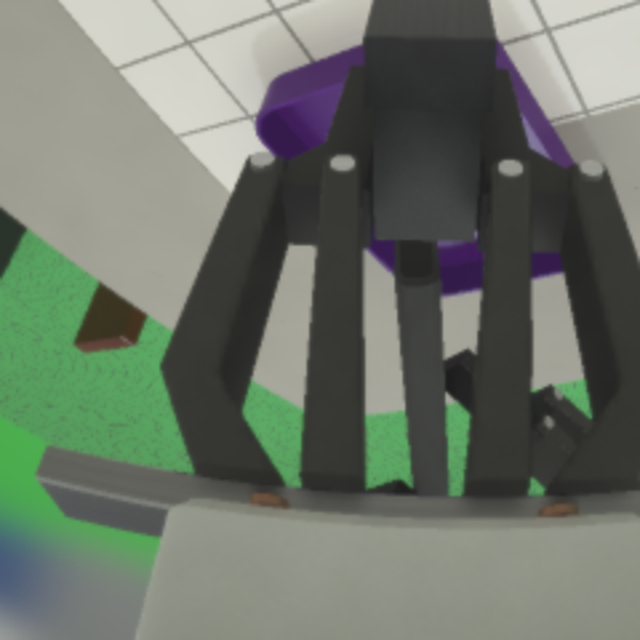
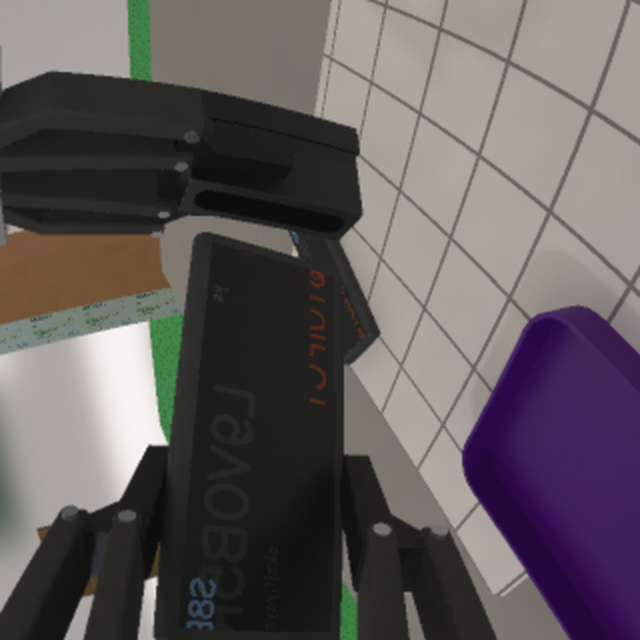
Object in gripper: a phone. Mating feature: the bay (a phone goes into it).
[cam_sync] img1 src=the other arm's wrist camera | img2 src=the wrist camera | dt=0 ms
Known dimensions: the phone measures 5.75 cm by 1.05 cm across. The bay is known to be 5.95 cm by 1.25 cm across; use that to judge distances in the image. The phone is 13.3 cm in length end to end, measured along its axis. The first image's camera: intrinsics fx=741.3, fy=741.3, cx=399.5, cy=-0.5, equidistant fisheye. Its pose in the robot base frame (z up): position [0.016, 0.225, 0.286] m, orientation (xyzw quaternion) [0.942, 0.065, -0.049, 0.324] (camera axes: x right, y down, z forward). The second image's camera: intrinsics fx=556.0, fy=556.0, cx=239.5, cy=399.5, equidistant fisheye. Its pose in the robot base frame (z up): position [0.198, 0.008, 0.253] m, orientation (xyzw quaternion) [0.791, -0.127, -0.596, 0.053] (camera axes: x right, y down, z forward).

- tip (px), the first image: (414, 214)
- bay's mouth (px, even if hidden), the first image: (427, 156)
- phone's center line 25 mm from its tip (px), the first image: (419, 291)
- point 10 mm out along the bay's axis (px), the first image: (426, 190)
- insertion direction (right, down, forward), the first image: [0.01, -0.94, -0.34]
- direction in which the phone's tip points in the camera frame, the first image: [-0.06, -0.96, -0.26]
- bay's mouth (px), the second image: (271, 212)
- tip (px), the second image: (269, 255)
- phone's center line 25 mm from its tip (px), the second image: (267, 314)
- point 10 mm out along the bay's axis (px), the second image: (272, 234)
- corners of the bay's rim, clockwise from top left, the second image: (199, 187), (349, 219), (334, 235), (190, 207)
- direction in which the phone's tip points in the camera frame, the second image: [0.06, -0.93, 0.36]
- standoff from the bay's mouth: 17.8 mm
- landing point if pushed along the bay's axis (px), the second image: (269, 215)
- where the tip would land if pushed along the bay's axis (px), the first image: (415, 156)
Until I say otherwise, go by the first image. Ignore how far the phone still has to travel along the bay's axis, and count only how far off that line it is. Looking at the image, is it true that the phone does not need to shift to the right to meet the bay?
No
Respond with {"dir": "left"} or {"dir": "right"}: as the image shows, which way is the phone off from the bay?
{"dir": "left"}
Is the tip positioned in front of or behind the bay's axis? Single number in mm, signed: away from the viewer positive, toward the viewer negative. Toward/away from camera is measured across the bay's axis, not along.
0.0
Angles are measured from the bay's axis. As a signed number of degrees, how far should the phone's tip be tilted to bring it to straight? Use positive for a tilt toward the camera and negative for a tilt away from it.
+5°
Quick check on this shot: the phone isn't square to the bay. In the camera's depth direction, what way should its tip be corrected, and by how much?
Toward the camera, 5°
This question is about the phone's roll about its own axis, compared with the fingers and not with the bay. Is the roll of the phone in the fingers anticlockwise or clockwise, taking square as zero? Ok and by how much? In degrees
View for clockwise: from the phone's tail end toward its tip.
clockwise, 22°
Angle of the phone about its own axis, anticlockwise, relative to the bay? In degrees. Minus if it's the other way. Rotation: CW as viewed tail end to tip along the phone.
-3
